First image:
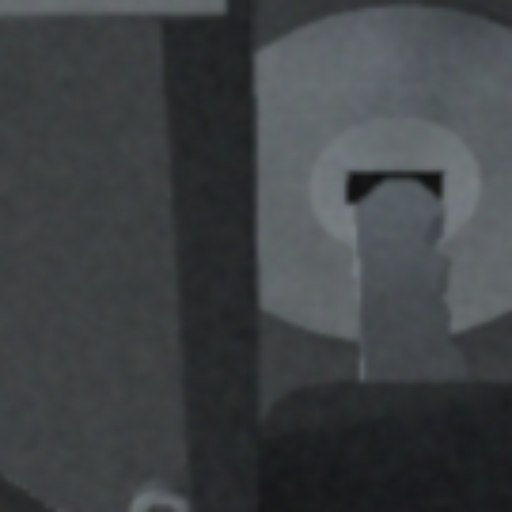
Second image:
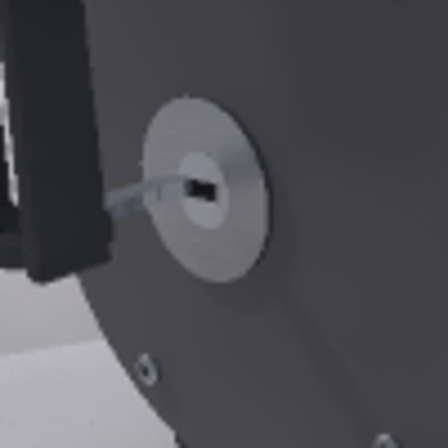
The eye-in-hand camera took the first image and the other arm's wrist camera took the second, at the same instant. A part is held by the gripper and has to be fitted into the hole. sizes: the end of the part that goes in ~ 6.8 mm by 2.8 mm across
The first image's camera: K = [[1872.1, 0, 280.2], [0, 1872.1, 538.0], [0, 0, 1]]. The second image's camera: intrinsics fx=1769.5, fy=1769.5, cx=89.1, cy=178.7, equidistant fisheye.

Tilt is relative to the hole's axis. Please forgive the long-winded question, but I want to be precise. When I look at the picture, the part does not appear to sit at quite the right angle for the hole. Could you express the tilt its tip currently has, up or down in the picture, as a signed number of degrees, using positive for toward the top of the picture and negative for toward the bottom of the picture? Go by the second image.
+2°
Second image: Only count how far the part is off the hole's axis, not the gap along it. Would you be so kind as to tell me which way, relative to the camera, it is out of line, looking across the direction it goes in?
Toward the camera
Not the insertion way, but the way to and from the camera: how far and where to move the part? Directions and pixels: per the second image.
1 mm farther from the camera
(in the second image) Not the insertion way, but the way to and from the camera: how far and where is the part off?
1 mm too close to the camera
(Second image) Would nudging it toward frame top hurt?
Yes
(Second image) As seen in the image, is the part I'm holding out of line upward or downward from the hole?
upward
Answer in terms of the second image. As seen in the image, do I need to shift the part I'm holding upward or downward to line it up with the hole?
downward
